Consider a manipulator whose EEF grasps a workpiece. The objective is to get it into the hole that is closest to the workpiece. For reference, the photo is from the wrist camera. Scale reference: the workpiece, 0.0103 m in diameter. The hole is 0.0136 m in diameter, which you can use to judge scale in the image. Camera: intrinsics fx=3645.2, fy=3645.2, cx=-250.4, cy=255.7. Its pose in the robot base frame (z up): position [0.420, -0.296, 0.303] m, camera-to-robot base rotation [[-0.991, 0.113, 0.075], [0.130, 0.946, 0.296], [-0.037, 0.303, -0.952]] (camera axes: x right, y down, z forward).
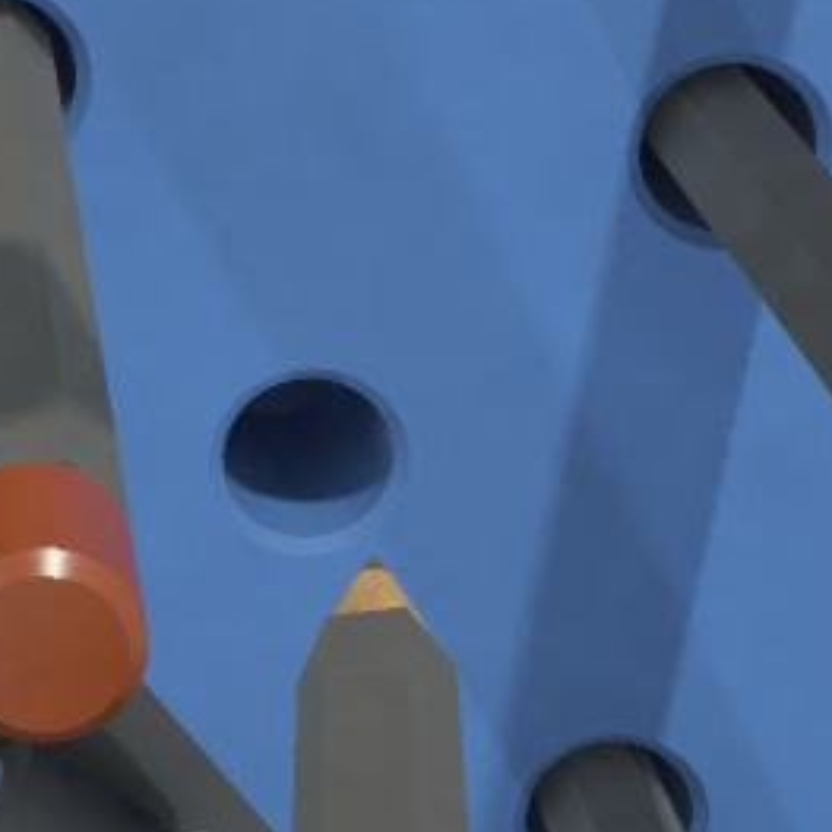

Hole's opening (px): (309, 463)
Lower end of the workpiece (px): (373, 563)
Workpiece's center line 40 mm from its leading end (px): (379, 811)
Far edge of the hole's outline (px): (333, 538)
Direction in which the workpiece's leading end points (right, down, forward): [0.15, -0.29, 0.94]
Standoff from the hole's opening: 35 mm
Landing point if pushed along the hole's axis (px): (318, 395)
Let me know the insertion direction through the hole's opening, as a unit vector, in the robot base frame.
[0.00, 0.00, -1.00]
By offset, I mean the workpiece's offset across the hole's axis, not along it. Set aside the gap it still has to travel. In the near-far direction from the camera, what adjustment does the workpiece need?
Move it farther from the camera.
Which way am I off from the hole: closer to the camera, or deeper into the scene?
Closer to the camera.
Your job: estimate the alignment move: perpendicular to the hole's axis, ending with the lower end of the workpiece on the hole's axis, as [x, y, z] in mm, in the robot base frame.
[1.2, 5.6, 0.0]
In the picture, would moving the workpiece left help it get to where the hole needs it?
Yes
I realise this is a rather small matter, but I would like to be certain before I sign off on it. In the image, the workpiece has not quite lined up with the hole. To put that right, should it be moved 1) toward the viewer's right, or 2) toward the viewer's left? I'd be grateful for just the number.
2
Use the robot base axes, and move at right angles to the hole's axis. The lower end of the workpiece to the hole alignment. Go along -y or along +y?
+y
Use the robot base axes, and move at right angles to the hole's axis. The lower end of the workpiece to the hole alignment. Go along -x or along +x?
+x
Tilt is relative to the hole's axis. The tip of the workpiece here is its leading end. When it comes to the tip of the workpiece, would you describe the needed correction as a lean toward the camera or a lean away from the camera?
Toward
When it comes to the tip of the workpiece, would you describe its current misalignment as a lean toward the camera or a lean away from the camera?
Away
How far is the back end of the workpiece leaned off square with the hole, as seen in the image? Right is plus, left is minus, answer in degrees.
-6°
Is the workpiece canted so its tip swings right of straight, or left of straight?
Right
